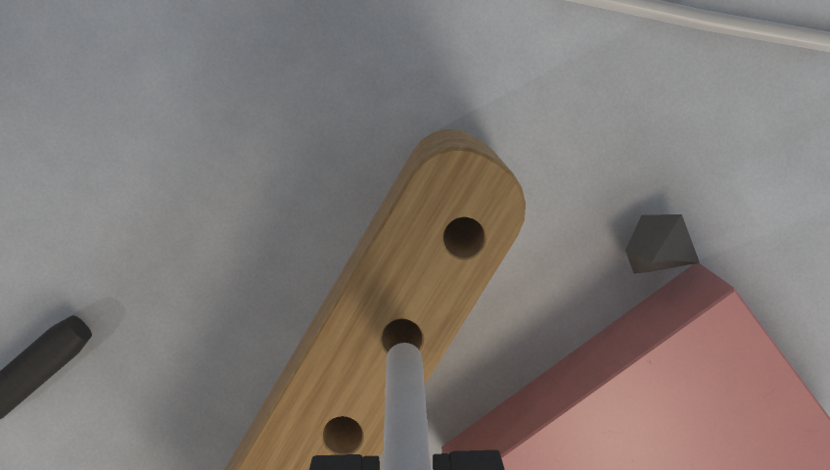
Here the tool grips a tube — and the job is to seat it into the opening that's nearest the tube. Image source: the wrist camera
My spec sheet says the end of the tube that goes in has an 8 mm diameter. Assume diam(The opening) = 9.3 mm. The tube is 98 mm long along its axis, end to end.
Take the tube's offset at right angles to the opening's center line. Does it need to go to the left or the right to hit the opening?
left
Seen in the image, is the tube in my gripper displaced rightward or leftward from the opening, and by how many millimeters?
Rightward, 0.8 mm
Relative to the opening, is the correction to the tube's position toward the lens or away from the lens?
Toward the lens
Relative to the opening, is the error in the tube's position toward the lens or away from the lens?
Away from the lens
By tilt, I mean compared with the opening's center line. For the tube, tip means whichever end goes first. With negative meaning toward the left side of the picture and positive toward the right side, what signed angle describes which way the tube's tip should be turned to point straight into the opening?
+2°
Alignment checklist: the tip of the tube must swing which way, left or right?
right
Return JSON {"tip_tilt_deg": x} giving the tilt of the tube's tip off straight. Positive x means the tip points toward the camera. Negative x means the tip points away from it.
{"tip_tilt_deg": 3}
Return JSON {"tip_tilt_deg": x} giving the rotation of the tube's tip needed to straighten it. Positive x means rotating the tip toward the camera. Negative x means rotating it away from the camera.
{"tip_tilt_deg": -3}
